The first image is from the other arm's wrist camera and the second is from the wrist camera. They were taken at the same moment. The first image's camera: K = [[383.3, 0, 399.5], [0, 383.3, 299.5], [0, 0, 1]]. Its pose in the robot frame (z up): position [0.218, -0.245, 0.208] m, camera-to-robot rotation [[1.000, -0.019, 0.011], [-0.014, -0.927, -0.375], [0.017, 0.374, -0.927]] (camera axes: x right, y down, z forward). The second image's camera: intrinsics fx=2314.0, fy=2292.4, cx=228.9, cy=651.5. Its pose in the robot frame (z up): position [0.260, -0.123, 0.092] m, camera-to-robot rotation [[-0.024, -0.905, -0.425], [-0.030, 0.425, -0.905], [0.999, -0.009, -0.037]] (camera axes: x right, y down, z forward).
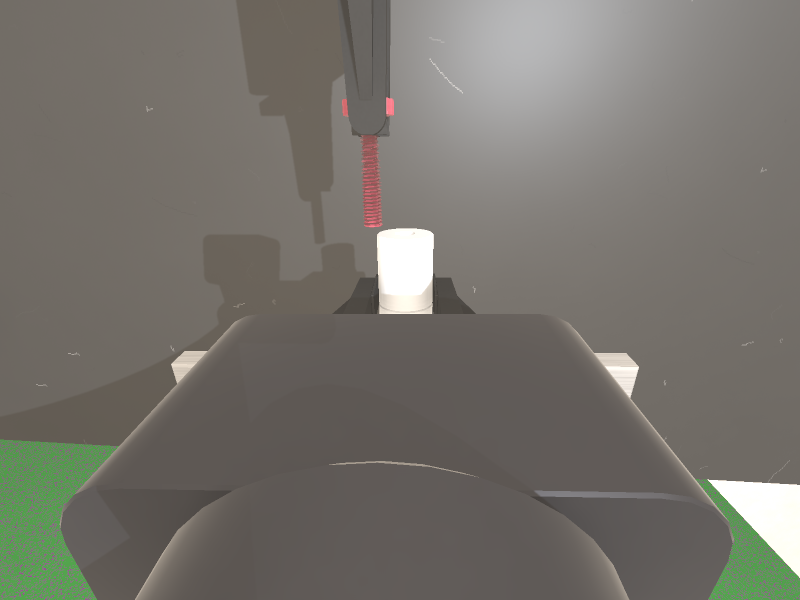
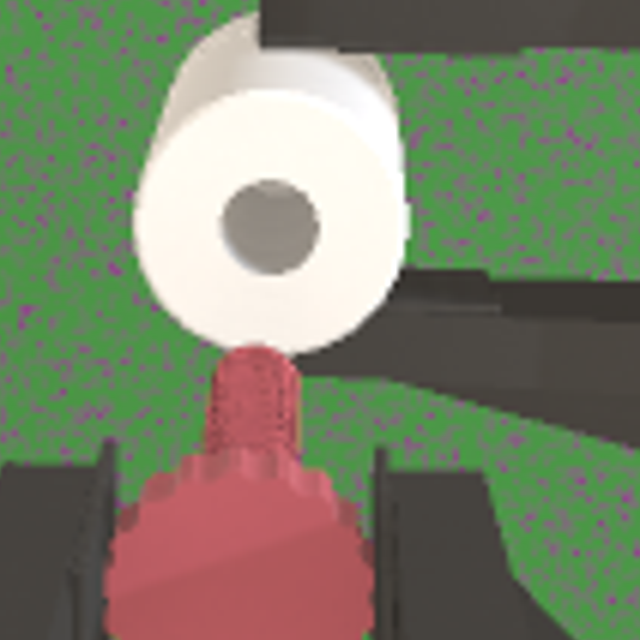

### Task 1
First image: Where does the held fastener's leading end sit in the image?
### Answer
(373, 225)
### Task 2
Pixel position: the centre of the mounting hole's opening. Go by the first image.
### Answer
(405, 233)
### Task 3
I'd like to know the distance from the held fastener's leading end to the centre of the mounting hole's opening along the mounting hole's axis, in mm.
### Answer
2.4 mm
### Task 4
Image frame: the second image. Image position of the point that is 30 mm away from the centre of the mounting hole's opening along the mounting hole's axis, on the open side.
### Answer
(253, 373)
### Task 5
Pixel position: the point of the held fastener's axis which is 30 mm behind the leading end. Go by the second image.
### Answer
(241, 563)
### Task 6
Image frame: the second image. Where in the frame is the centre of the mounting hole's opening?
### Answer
(269, 228)
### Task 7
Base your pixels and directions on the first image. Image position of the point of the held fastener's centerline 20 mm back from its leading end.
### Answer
(370, 157)
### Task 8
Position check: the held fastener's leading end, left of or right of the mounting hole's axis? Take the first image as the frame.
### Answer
left
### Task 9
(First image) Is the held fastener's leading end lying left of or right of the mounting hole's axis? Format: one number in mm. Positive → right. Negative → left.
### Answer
-9.9
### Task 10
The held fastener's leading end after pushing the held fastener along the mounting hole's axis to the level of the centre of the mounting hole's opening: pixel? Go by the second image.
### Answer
(256, 373)
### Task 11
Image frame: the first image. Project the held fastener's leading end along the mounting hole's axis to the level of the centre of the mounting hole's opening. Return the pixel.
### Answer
(373, 233)
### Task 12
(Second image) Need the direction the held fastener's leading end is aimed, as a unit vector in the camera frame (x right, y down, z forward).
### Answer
[0.03, -0.43, 0.90]
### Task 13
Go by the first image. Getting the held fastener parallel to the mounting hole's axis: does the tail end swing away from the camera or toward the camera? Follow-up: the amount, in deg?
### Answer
away, 1°
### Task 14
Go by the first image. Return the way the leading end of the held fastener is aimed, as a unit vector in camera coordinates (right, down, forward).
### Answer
[0.02, 0.93, 0.37]
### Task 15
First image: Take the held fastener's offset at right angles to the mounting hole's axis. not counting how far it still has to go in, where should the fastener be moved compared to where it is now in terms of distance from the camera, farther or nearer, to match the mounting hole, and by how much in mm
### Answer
nearer, 1.2 mm
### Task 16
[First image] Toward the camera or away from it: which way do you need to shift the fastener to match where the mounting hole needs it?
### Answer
Toward
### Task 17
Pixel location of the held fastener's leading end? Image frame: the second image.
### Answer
(255, 385)
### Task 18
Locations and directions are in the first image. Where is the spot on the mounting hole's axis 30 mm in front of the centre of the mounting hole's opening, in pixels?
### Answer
(404, 128)
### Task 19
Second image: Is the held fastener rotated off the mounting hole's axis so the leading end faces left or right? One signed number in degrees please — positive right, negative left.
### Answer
-1
